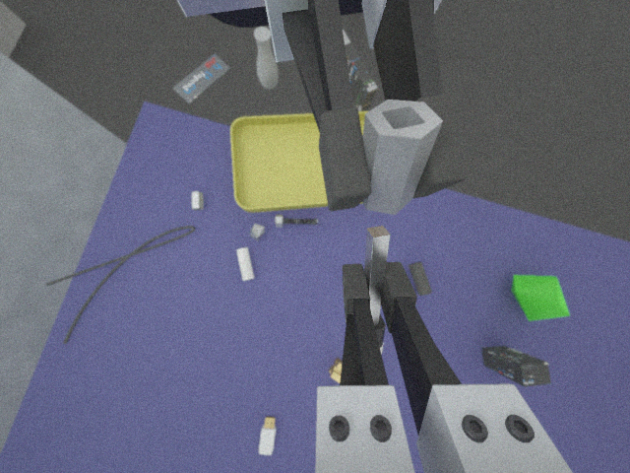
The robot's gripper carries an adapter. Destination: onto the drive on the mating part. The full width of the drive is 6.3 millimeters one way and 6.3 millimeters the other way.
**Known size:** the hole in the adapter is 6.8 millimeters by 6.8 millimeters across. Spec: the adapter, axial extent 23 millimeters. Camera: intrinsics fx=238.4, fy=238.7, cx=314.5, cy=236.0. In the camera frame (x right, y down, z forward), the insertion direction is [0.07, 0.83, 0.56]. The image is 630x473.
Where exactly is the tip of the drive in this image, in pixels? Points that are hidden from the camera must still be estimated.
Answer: [378, 231]
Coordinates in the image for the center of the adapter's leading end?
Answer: [383, 195]
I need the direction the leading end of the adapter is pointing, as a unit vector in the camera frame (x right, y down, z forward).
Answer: [0.07, 0.56, 0.83]
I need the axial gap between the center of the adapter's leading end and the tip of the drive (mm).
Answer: 18.2 mm
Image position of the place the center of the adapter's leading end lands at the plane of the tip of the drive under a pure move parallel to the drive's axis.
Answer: [378, 247]
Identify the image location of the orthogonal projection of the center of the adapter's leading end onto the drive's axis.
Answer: [382, 182]
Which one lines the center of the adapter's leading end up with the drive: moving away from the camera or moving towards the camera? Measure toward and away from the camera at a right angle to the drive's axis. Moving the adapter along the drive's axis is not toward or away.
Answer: away
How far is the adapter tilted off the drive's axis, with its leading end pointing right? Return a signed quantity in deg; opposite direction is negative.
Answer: -5
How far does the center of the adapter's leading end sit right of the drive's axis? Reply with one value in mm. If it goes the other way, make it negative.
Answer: 0.6
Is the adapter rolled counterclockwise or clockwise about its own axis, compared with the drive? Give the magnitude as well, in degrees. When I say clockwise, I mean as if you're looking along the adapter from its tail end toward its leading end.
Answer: counterclockwise, 1°
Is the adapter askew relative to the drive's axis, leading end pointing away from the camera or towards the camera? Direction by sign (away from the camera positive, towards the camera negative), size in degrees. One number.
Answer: 21
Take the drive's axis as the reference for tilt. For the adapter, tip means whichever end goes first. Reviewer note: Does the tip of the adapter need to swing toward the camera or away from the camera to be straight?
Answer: The tip needs to swing 21° toward the camera.
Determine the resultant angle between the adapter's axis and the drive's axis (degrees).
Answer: 22°
